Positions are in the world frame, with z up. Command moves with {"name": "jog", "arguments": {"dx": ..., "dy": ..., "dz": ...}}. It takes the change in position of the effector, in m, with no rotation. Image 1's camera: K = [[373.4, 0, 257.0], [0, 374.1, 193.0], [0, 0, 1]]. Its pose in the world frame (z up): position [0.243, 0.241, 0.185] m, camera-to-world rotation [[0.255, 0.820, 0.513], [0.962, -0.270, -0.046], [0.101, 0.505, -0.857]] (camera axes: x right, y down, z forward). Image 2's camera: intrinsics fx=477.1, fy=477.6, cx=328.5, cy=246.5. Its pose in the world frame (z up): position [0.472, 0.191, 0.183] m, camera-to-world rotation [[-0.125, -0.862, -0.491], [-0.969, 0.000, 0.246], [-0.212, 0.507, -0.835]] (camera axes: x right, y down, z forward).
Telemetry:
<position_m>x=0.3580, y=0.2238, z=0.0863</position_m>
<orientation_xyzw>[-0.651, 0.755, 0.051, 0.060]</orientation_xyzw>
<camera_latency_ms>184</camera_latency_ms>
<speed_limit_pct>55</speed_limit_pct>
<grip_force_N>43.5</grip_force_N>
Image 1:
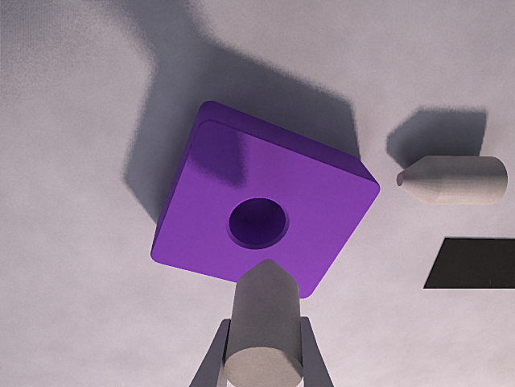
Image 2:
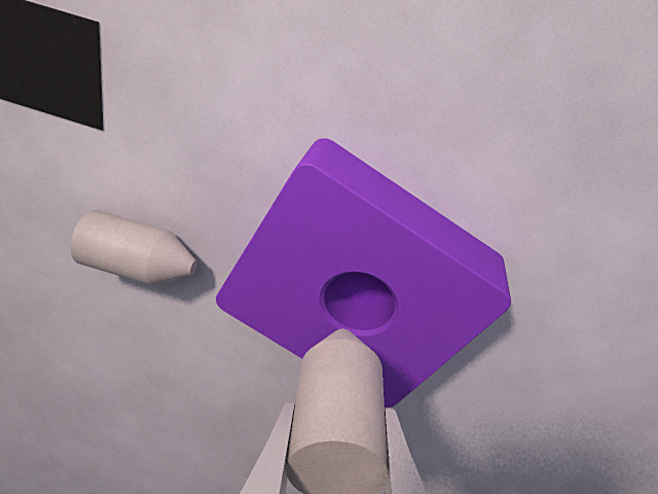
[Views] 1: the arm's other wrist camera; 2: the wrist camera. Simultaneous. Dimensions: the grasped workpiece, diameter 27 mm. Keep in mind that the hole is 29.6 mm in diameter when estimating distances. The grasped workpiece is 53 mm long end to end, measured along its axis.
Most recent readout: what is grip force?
43.5 N
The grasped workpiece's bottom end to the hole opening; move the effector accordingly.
{"name": "jog", "arguments": {"dx": -0.0054, "dy": -0.0009, "dz": -0.0258}}
